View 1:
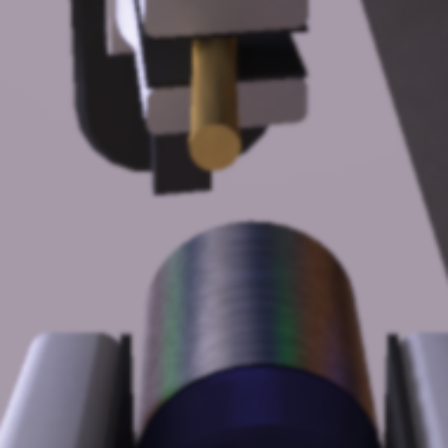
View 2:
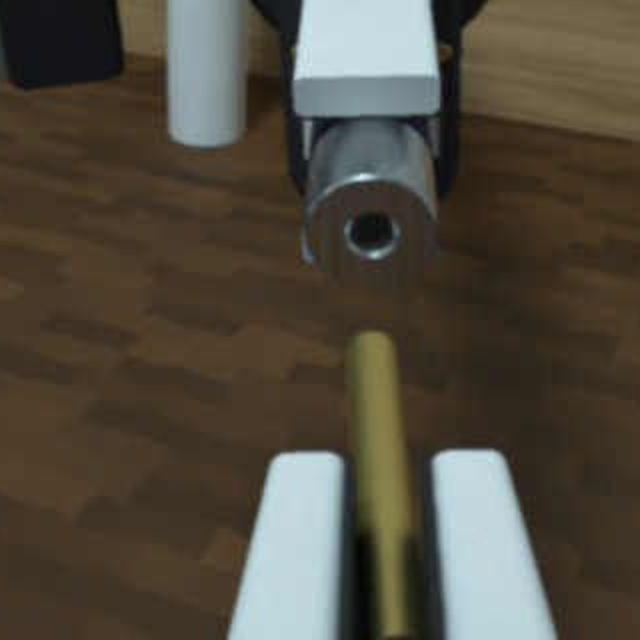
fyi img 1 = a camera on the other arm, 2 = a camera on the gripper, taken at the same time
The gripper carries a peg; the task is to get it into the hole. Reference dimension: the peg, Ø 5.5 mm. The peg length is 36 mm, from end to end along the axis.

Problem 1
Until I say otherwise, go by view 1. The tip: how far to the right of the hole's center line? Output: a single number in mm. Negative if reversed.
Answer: -3

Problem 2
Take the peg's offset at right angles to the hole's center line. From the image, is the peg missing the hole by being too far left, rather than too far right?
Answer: Yes

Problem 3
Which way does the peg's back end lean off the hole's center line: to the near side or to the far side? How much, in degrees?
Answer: far side, 3°

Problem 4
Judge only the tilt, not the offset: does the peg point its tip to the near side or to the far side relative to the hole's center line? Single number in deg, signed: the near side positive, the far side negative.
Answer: 3

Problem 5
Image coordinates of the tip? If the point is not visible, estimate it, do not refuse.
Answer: (215, 147)

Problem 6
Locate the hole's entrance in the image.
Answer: (250, 311)

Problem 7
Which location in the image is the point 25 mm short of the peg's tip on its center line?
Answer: (214, 55)

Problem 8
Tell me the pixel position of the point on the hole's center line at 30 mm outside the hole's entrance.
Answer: (241, 134)

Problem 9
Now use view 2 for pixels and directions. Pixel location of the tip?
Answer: (371, 351)

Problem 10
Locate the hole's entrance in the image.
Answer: (371, 235)

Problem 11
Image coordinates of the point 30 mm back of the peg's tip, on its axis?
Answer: (391, 595)

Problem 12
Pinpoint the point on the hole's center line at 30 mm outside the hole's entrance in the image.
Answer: (372, 391)

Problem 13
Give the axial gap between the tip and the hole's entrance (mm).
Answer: 27 mm

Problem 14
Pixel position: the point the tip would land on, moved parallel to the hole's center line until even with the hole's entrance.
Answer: (370, 216)

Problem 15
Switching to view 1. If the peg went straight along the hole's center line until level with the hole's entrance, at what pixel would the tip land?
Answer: (216, 311)
